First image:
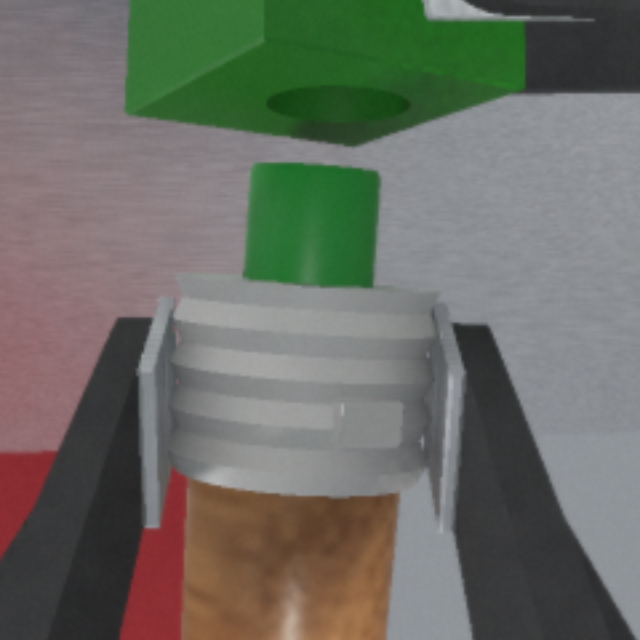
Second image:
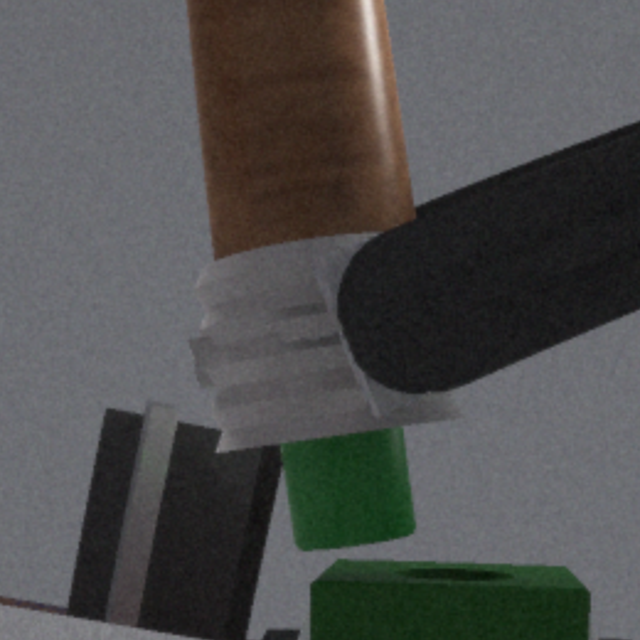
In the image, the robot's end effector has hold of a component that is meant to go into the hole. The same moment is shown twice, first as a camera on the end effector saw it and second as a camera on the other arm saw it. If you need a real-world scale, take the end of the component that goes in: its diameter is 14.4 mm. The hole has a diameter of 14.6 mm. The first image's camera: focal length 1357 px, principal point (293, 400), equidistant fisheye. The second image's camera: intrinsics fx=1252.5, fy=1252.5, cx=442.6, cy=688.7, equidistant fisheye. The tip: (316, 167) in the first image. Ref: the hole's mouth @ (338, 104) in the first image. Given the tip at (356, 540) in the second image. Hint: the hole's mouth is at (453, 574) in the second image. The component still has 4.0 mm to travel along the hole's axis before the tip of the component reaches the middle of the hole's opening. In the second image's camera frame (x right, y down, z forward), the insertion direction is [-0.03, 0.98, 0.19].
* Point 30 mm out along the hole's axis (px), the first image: (333, 401)
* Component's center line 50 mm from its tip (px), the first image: (285, 612)
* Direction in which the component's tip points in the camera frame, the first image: [0.07, -0.99, -0.11]
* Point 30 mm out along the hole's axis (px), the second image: (461, 325)
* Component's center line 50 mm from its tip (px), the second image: (300, 123)
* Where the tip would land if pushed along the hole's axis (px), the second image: (355, 574)
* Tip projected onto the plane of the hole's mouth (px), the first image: (316, 132)
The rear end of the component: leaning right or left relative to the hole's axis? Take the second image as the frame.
Left
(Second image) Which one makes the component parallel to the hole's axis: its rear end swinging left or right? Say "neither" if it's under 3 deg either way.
Right
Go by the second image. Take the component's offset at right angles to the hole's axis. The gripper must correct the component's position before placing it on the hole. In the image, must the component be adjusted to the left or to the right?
To the right
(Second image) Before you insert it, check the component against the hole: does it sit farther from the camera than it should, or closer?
Closer
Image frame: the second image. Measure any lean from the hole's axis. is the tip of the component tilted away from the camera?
yes
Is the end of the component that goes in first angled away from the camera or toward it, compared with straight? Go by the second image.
away
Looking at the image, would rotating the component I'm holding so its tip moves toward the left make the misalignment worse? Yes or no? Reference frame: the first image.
No
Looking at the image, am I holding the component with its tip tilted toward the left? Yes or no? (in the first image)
No
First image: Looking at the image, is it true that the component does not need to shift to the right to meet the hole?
No
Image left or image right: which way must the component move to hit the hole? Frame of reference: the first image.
Image right
